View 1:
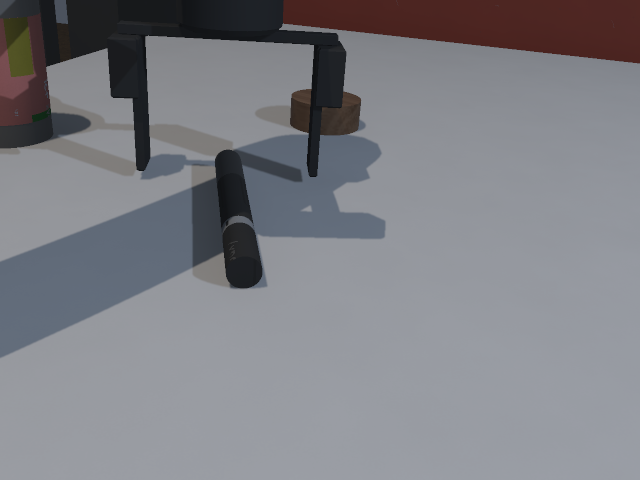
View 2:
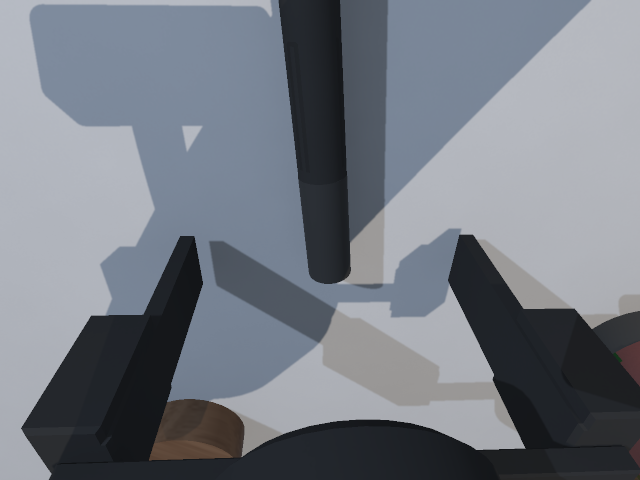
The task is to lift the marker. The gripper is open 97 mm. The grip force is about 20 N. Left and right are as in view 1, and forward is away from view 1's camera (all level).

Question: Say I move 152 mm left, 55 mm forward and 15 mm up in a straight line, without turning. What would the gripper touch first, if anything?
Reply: The bottle
